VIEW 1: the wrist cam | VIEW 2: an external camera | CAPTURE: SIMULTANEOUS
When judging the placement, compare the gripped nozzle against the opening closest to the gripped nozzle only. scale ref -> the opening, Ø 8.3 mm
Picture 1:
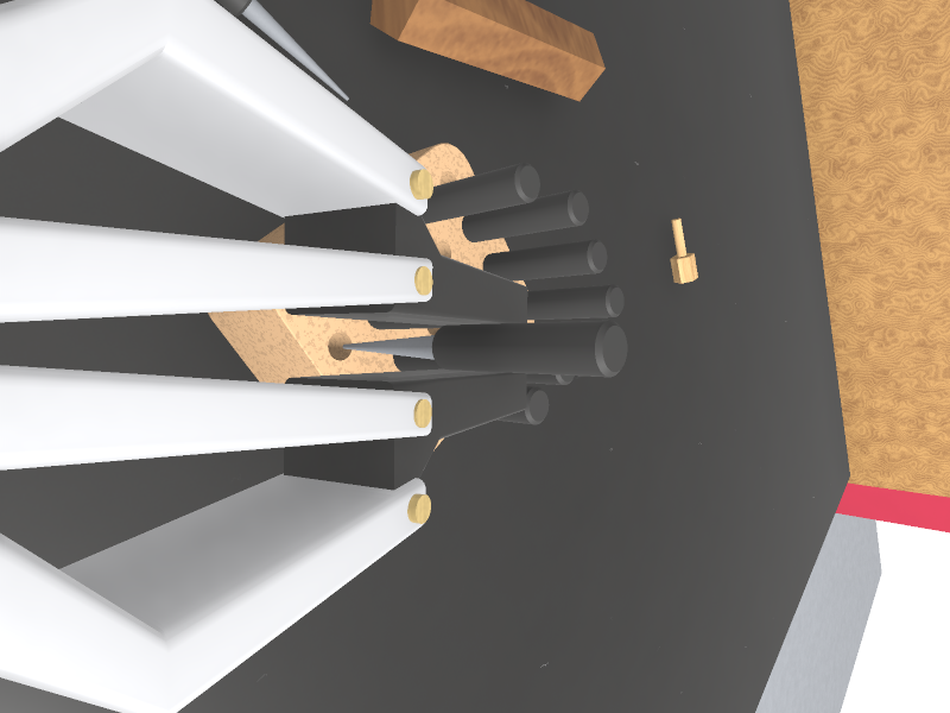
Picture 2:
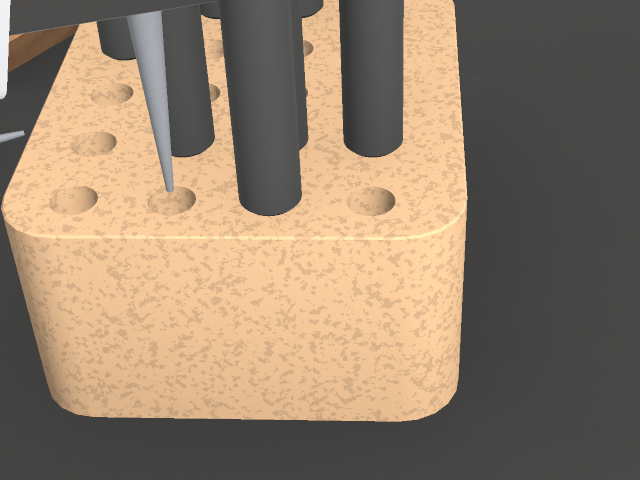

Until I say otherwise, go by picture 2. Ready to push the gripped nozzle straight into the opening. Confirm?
Yes. It's lined up and straight, so guide it straight in.
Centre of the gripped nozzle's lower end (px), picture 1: x=344, y=346
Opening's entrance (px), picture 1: x=340, y=346
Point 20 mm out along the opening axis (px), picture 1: x=381, y=346
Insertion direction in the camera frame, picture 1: [-0.72, -0.02, 0.70]
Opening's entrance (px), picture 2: x=171, y=200
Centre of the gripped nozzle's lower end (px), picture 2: x=170, y=189
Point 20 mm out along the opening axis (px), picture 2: x=156, y=101
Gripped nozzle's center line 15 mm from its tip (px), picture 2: x=159, y=115
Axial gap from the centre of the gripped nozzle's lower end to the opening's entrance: 2 mm
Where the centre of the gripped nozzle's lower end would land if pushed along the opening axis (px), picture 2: x=171, y=200
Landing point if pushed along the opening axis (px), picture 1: x=340, y=346
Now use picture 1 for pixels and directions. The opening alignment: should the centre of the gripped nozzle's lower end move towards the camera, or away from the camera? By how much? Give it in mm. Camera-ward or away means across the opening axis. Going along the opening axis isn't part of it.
0 mm
